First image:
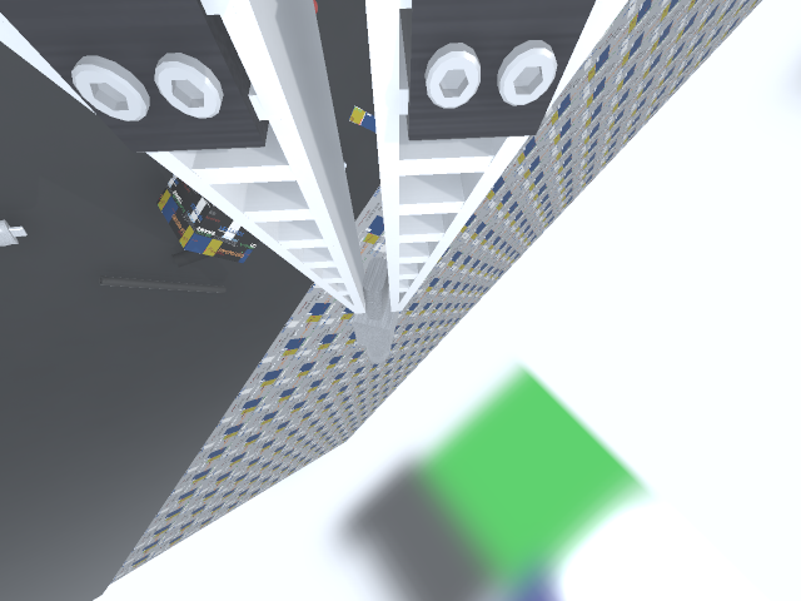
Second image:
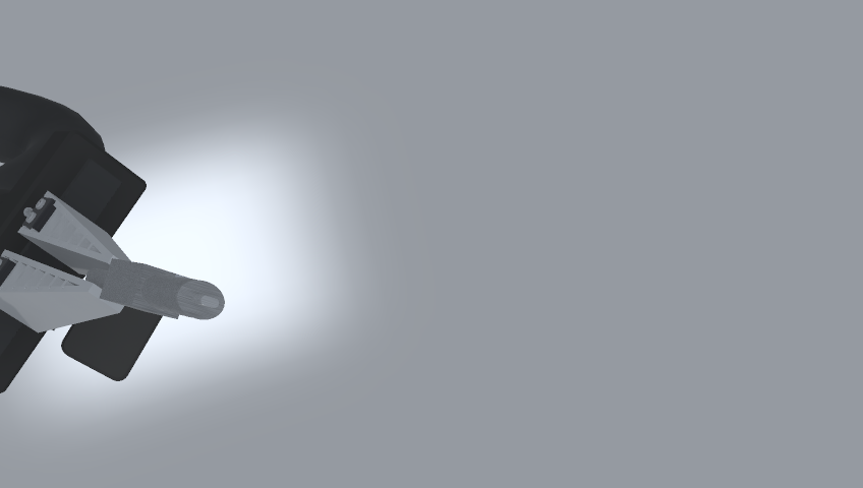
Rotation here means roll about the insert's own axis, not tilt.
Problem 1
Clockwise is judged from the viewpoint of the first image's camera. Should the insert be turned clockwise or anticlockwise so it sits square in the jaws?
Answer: anticlockwise
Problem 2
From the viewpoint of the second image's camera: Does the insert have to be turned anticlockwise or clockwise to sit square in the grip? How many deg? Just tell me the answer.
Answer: 16.7° clockwise
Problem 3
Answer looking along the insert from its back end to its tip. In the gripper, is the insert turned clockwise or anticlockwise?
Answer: clockwise
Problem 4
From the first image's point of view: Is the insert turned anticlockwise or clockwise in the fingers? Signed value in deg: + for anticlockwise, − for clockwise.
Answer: -16.7
